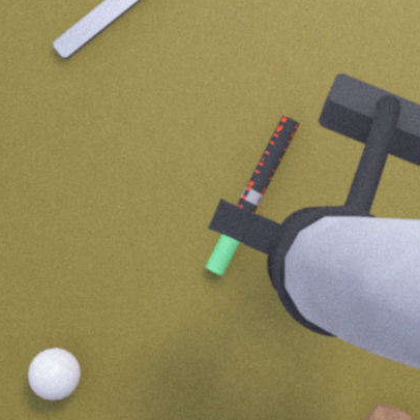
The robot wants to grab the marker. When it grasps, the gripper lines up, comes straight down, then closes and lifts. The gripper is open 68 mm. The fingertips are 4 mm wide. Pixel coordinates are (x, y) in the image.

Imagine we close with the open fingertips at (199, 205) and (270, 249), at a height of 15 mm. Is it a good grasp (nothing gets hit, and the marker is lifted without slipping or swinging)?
No.
